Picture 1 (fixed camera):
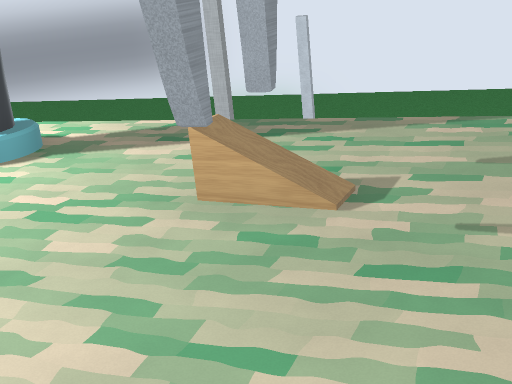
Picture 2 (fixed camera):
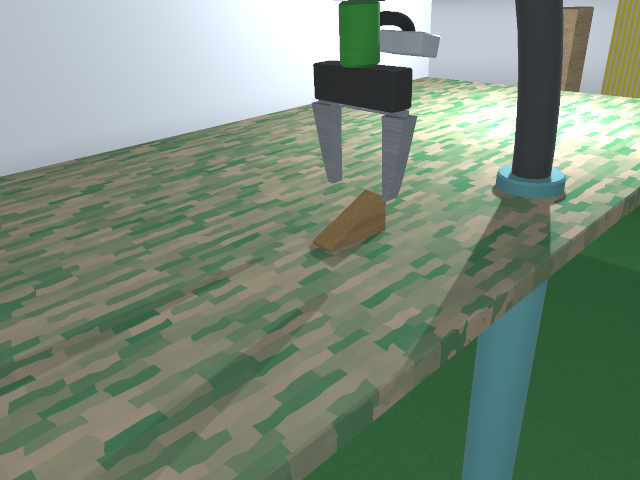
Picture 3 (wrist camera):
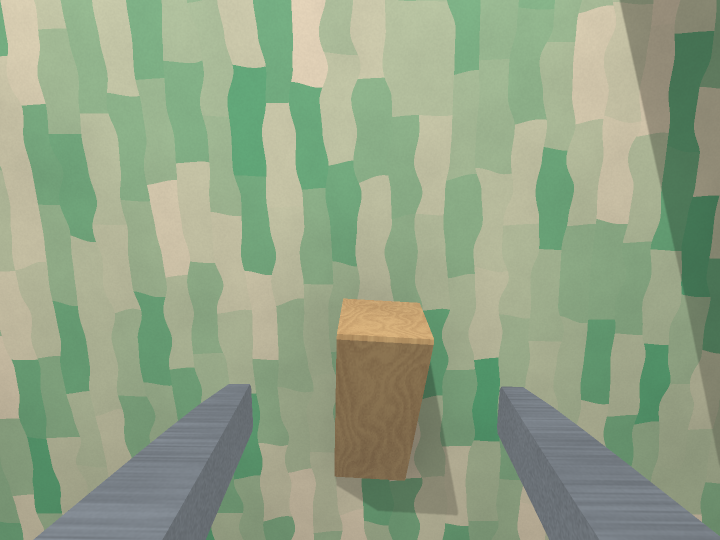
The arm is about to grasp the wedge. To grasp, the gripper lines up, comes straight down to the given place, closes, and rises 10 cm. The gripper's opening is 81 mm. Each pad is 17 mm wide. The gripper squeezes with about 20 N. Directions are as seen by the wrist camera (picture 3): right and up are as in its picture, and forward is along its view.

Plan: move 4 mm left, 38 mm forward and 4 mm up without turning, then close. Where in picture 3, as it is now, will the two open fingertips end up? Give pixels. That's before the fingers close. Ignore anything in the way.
[263, 369] and [459, 371]

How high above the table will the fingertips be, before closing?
14 mm

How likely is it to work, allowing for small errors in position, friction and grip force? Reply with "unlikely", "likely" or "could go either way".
likely

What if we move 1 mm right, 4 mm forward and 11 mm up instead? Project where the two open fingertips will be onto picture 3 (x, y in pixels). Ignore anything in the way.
[256, 370] and [496, 372]

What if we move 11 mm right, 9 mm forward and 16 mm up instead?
[290, 351] and [523, 353]

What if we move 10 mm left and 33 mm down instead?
[220, 507] and [466, 510]
